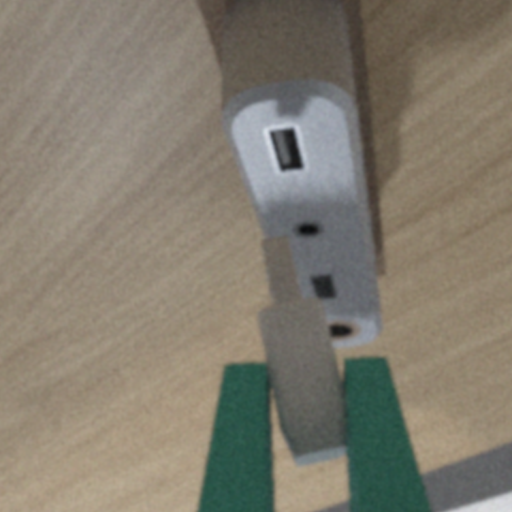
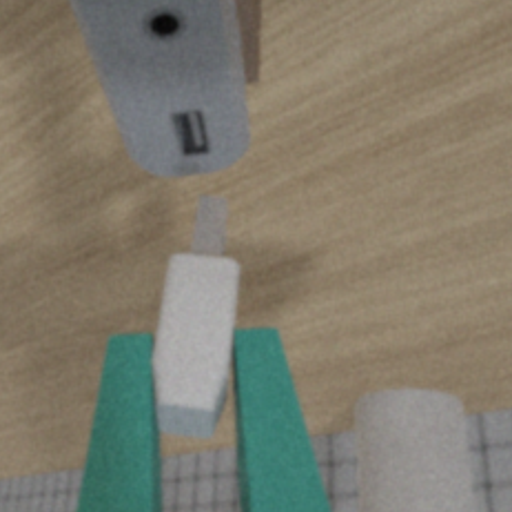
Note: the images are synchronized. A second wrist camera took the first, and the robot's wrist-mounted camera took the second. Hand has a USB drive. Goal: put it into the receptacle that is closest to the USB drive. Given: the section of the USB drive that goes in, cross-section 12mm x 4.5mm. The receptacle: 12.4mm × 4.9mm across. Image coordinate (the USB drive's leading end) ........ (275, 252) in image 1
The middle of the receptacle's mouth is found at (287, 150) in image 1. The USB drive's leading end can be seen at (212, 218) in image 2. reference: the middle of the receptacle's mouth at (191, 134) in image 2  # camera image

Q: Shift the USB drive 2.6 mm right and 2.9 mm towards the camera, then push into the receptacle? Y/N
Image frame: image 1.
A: No. Tilt the USB drive's rear end 10° left and 6° towards the camera, pivoting on its tip. Twist it 7° counterclockwise, as seen from its rear end. Then make that move, and push it straight in.
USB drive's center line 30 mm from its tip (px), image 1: (314, 425)
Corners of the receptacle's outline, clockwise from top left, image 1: (266, 129), (295, 125), (305, 169), (279, 172)
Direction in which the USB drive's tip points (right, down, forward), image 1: [-0.20, -0.90, 0.39]
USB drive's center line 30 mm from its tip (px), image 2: (189, 389)
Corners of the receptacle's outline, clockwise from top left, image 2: (172, 114), (200, 110), (209, 152), (183, 155)
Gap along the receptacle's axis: 19.4 mm
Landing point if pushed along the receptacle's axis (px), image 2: (206, 123)
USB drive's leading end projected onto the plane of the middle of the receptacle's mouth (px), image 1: (272, 161)
